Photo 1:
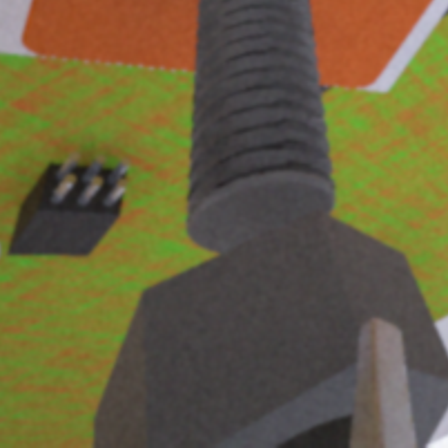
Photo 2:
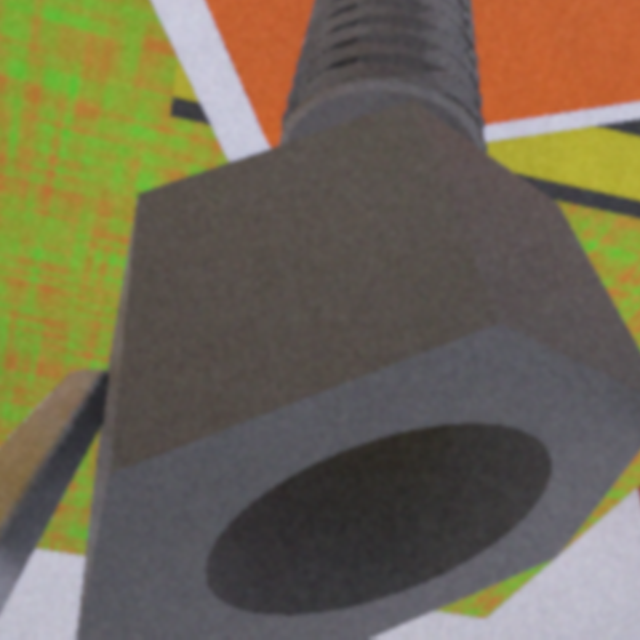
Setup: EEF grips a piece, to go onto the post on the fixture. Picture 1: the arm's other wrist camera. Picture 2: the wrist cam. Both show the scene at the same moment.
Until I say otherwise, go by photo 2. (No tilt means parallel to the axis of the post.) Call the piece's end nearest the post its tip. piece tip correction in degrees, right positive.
15
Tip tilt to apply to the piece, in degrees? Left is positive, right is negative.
-15°
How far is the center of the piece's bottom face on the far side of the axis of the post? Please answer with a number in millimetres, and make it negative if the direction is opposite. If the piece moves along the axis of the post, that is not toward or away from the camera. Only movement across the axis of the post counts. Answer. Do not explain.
2
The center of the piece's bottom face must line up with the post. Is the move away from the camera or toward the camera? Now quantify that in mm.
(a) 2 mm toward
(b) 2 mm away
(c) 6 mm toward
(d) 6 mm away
a
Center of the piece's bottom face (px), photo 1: (264, 325)
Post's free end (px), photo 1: (264, 219)
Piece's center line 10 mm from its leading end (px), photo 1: (279, 397)
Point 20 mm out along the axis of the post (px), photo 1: (270, 367)
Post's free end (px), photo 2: (381, 166)
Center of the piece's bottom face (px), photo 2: (341, 282)
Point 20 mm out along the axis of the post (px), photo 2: (368, 335)
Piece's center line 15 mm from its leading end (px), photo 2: (373, 446)
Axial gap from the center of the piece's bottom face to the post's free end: 14 mm
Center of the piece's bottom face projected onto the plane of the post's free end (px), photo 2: (354, 175)
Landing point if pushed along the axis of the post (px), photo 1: (261, 230)
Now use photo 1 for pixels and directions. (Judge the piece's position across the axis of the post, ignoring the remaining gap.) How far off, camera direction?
3 mm too far from the camera.
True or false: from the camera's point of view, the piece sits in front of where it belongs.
False
